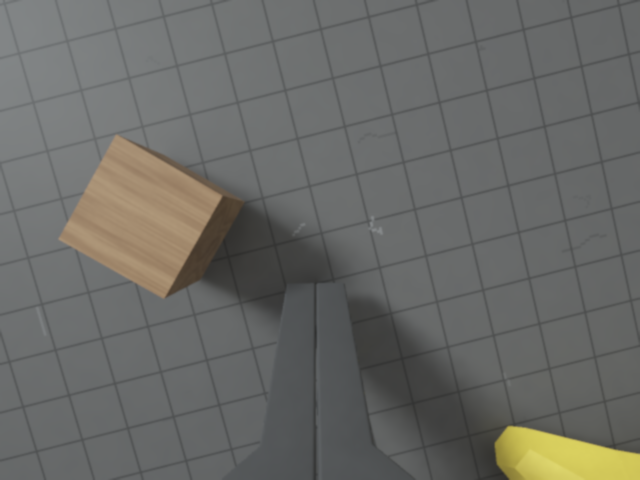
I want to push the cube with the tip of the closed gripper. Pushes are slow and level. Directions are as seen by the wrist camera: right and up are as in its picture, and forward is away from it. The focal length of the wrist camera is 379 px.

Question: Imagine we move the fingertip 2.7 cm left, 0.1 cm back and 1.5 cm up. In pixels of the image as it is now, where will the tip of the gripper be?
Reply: [205, 236]

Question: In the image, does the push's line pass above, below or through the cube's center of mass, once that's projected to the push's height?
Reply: Through it

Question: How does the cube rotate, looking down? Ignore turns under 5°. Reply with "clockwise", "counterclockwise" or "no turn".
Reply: no turn

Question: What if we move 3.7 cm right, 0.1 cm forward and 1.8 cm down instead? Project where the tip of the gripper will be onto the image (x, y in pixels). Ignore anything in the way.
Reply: [467, 373]

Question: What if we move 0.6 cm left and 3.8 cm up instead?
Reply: [290, 145]
